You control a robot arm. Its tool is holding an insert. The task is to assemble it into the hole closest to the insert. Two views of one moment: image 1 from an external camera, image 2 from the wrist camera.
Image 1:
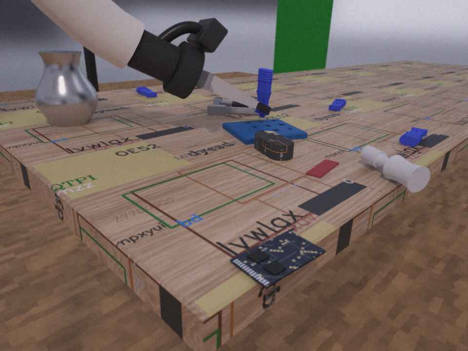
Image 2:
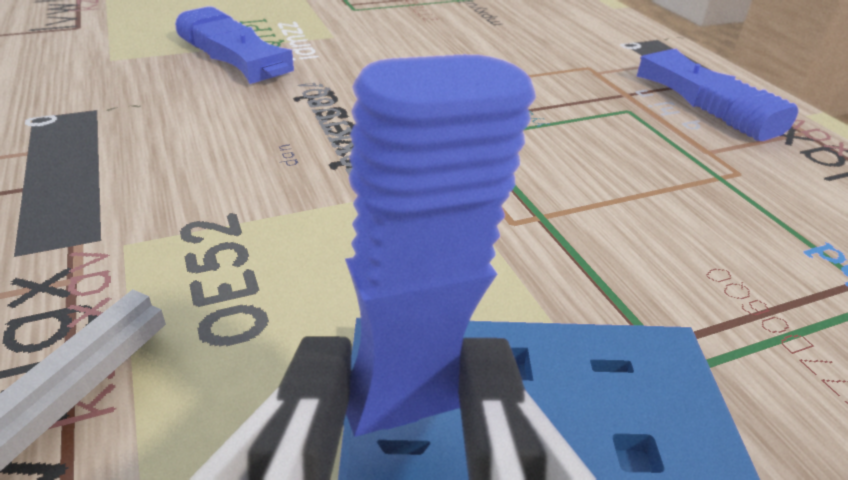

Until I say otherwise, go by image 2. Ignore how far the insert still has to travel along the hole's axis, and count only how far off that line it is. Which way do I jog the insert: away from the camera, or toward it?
toward

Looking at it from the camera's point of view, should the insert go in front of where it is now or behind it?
front

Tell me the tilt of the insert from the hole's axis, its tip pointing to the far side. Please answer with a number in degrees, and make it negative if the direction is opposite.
0

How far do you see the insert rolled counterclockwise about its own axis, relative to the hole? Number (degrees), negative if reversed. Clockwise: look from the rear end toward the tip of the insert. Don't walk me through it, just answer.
+22

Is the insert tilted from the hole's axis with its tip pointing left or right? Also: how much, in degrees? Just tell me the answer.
4 deg left

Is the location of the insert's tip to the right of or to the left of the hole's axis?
left

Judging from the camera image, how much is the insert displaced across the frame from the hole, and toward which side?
0.8 mm toward the left

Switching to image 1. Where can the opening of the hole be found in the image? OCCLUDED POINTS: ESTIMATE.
[260, 121]

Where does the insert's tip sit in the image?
[261, 117]

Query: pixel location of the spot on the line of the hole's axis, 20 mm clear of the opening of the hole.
[261, 107]

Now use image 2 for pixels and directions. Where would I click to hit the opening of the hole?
[403, 447]

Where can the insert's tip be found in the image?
[400, 420]

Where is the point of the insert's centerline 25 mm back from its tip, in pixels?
[413, 323]

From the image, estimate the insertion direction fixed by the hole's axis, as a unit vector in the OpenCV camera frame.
[-0.04, 0.78, 0.63]

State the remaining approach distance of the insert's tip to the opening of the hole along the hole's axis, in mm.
6.6 mm

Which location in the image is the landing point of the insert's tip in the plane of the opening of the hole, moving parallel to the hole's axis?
[399, 441]

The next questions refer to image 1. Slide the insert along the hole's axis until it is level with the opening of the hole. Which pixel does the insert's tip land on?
[261, 121]
